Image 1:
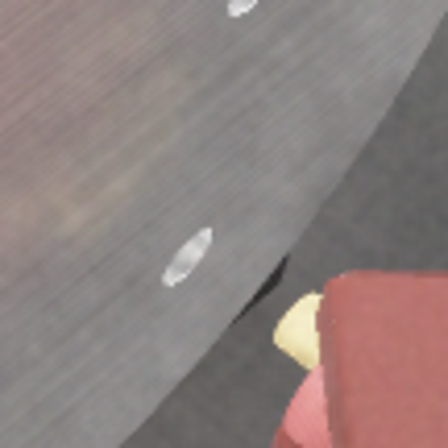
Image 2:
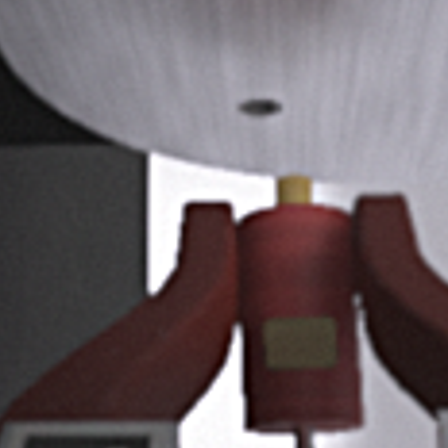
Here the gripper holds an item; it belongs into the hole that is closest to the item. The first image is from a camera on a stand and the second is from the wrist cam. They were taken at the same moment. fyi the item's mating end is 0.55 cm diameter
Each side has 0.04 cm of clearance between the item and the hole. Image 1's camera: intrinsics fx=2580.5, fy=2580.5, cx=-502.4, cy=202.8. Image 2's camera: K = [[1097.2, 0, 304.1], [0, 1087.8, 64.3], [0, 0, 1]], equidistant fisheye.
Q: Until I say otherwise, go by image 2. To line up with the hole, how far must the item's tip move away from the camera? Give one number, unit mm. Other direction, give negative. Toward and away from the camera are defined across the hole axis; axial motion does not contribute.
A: 0.5
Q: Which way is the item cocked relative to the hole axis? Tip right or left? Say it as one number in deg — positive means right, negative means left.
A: 0
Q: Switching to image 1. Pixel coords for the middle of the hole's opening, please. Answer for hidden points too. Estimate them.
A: (188, 257)
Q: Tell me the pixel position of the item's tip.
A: (294, 317)
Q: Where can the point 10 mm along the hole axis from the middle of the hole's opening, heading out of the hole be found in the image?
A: (275, 327)
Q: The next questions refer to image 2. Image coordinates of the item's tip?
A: (292, 181)
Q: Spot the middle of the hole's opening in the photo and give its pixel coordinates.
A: (260, 108)
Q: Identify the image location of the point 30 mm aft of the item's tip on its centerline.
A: (301, 392)
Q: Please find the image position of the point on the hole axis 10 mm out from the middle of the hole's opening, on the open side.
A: (261, 172)
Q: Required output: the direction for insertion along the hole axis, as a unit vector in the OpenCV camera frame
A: [-0.04, -0.90, 0.44]
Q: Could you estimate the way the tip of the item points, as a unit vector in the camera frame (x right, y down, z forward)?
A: [-0.04, -0.90, 0.44]
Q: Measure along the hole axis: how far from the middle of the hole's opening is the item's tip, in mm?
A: 11.7 mm
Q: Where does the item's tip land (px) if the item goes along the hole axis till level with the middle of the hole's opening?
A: (289, 105)
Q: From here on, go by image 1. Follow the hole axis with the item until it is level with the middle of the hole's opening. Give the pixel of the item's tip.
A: (191, 233)
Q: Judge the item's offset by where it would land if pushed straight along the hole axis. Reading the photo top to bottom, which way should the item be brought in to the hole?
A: Toward the bottom
